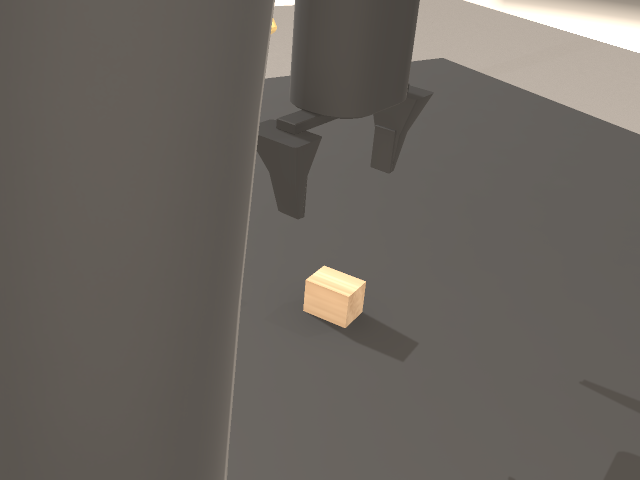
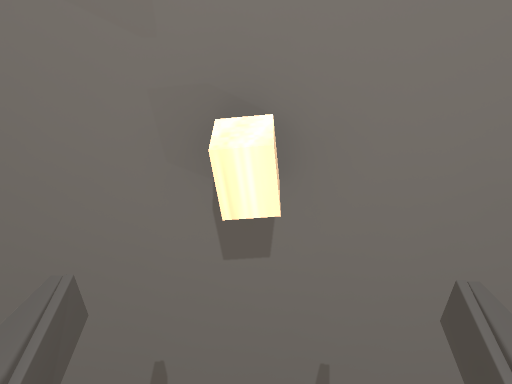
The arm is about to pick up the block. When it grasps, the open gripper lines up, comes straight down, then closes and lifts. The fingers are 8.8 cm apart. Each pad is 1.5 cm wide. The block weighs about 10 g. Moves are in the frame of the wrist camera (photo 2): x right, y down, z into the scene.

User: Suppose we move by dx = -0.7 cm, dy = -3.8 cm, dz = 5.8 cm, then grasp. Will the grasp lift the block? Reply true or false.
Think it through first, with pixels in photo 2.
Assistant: Open fingertips: (124, 158) and (358, 160)
Their height above the table: 1.3 cm
Way in: clear.
The fingers overlap it by 1.0 cm from their tips.
Width at the pads: 2.3 cm
Once gripped, the pads press on it head-on.
Weight: about 10 g
Center of mass: (247, 167), 0.4 cm horizontally from the middle of where it's gripped
The pads can hold that.
Answer: true

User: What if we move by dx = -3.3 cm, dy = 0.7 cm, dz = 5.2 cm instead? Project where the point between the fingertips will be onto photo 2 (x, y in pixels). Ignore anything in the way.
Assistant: (170, 280)

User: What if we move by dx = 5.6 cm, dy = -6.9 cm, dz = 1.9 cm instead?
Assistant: (459, 38)

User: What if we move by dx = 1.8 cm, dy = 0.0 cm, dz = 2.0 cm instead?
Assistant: (325, 280)

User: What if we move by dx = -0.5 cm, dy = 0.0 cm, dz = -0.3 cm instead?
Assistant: (243, 300)

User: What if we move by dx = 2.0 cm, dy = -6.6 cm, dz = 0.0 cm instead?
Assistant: (346, 24)

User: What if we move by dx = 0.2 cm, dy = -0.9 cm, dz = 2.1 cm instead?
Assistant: (269, 247)

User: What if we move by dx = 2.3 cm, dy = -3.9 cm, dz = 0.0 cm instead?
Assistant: (360, 134)
